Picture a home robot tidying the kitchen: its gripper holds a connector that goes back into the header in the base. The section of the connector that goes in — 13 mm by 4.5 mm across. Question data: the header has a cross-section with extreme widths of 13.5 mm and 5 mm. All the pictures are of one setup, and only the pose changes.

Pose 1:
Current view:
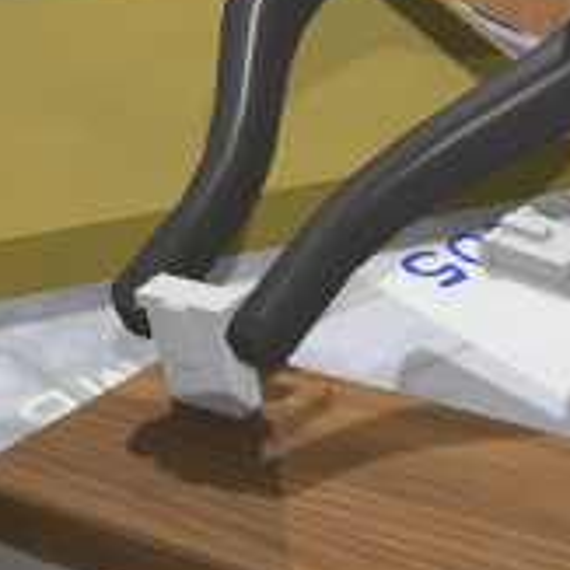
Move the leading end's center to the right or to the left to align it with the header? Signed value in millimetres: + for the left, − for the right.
-4.5

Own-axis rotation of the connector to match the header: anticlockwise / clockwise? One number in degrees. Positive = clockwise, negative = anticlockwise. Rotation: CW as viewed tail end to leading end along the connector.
0

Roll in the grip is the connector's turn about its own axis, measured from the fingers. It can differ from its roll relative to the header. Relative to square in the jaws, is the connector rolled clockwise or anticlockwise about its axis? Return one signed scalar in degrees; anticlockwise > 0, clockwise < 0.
0

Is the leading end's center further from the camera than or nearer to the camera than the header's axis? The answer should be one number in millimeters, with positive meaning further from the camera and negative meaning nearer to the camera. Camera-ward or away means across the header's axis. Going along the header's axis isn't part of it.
-3.7

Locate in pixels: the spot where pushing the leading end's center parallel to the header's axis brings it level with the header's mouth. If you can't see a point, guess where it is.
[216, 403]

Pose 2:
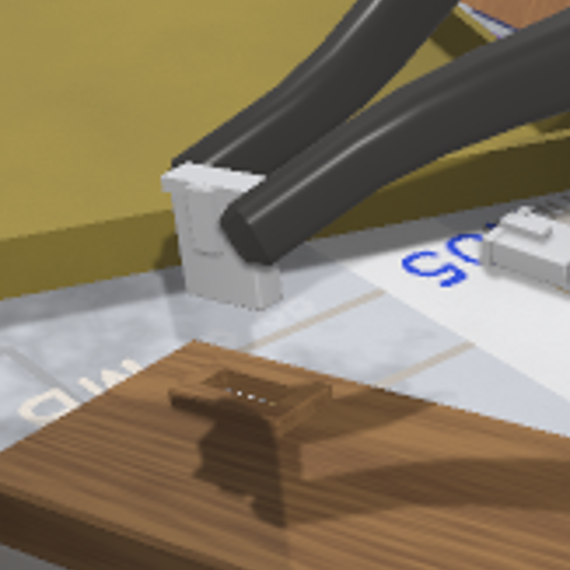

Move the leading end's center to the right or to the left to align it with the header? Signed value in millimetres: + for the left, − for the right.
-0.1

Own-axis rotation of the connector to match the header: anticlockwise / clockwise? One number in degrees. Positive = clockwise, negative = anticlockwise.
0

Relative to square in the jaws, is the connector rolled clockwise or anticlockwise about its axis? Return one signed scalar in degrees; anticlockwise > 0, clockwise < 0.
+27

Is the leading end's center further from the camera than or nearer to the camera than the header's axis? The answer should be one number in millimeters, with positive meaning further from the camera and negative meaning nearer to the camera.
-0.1

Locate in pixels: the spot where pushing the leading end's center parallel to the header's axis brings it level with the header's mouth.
[247, 386]

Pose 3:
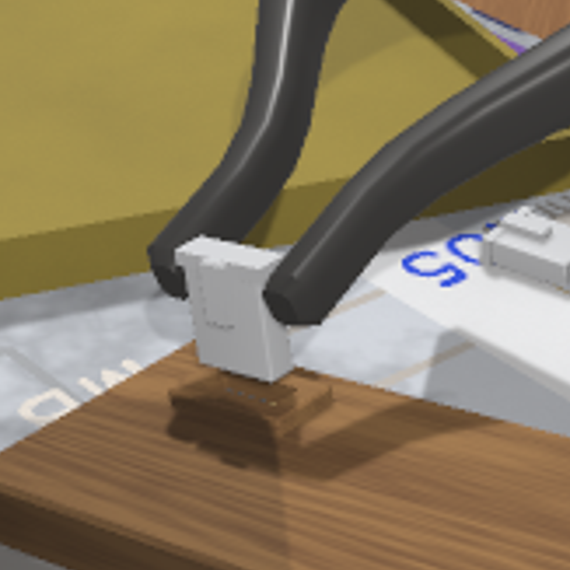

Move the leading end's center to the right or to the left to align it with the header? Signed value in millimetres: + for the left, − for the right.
0.0

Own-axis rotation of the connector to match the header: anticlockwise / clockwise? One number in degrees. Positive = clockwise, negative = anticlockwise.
0

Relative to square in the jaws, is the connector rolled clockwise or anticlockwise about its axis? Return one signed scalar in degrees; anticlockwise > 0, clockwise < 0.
0

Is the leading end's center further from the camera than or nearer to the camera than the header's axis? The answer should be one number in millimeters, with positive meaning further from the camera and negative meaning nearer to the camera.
0.0

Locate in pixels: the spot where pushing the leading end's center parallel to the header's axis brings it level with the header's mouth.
[248, 386]

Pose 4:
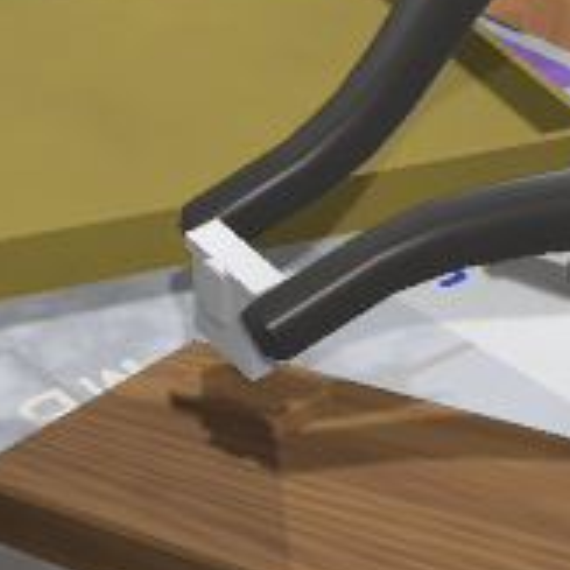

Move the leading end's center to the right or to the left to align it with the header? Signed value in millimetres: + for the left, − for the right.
-0.9

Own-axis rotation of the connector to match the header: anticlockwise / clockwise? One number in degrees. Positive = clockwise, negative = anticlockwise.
-12

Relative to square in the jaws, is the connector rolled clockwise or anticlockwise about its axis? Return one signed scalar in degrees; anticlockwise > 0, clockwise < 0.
+12

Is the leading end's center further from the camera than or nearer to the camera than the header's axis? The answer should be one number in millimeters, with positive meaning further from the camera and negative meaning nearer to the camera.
+5.8

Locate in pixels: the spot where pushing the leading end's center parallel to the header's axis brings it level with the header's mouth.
[239, 368]

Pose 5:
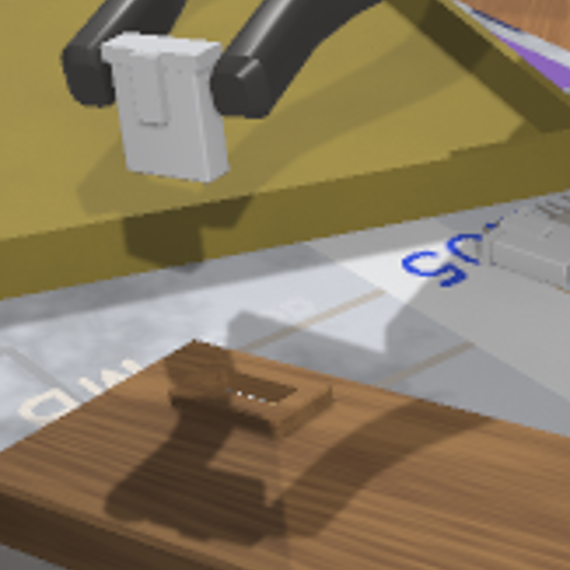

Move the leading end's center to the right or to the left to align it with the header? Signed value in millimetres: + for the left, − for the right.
-4.8

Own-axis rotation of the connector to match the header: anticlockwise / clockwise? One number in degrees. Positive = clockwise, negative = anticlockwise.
+6

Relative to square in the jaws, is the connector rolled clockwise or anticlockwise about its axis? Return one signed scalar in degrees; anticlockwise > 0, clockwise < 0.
-11

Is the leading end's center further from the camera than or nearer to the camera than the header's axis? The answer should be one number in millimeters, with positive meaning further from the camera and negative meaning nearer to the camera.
+2.8

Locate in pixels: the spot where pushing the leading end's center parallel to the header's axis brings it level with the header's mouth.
[211, 382]

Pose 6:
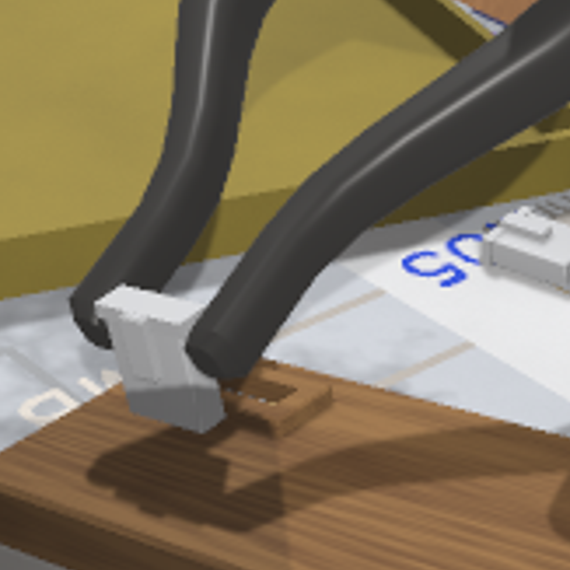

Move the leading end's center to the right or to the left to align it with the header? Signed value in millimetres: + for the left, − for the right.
-9.6

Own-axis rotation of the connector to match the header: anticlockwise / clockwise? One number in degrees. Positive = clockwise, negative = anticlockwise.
0

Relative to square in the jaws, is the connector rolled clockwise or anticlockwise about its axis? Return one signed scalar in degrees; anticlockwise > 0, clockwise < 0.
0

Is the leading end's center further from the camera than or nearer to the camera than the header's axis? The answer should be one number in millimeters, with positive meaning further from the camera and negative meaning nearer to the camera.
-9.0

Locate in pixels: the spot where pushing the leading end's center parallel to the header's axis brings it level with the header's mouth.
[180, 428]

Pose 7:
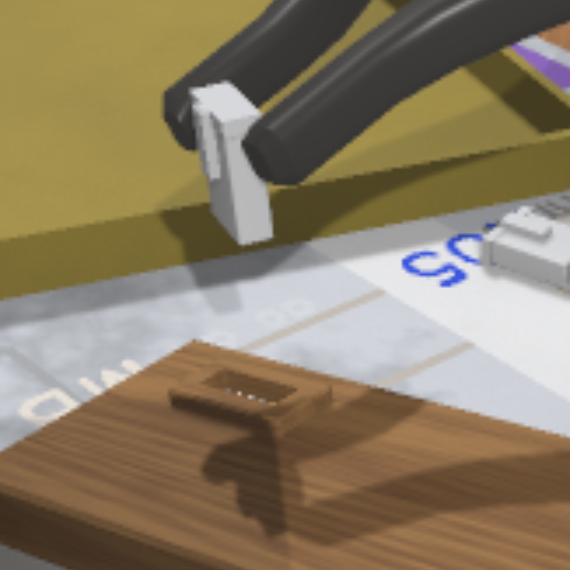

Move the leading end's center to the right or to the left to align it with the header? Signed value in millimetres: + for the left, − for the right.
+2.2

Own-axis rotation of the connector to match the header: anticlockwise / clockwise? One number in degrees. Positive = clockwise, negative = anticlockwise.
-32

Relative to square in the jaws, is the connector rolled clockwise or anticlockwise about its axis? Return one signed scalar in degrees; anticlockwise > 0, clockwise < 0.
-16

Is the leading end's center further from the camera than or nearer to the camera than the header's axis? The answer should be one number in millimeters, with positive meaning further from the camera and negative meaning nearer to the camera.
+0.2

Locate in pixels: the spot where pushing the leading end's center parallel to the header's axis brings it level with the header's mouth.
[264, 383]

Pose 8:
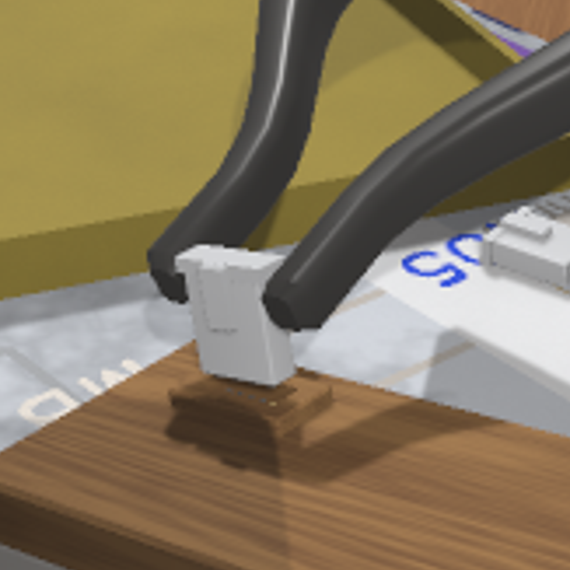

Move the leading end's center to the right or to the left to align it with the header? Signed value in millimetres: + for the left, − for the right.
+0.2

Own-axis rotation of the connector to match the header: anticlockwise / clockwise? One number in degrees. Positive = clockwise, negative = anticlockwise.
0

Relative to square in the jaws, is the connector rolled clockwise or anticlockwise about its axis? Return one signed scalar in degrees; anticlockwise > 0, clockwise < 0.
0

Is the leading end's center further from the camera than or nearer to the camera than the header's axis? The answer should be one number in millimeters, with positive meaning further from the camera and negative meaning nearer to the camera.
-1.7

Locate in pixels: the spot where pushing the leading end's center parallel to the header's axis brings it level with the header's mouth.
[251, 391]
